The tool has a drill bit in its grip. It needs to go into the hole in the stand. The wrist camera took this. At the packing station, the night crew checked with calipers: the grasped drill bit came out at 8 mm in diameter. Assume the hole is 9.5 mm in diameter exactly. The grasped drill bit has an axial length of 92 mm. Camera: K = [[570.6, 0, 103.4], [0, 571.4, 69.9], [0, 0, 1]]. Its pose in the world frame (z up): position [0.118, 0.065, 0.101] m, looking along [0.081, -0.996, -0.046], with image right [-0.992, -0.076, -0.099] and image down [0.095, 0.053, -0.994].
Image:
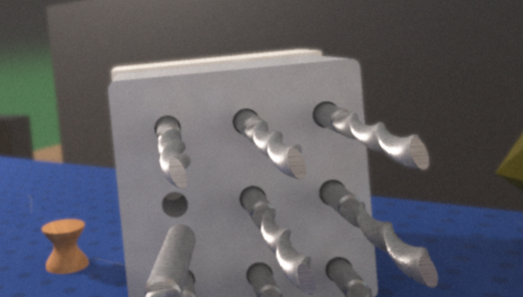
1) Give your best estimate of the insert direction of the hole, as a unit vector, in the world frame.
[0.00, -1.00, 0.00]

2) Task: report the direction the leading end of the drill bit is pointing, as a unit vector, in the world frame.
[-0.15, -0.99, -0.05]

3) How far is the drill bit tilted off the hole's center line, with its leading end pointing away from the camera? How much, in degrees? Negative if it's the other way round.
+4

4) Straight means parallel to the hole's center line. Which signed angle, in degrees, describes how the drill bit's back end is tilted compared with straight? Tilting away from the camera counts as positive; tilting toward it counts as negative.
-4°

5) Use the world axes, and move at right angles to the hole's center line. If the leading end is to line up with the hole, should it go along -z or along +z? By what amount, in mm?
3.9 mm -z

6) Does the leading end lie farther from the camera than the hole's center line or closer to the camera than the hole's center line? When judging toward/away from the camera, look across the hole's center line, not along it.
Closer

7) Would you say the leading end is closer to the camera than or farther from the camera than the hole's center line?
Closer
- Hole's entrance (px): x=174, y=204
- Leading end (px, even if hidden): x=181, y=237
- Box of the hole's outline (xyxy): [161, 191, 188, 217]
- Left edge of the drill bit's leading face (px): x=170, y=238
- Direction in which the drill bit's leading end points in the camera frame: [0.23, -0.02, 0.97]
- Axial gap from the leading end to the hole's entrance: 45.3 mm
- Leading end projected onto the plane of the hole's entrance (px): x=174, y=194
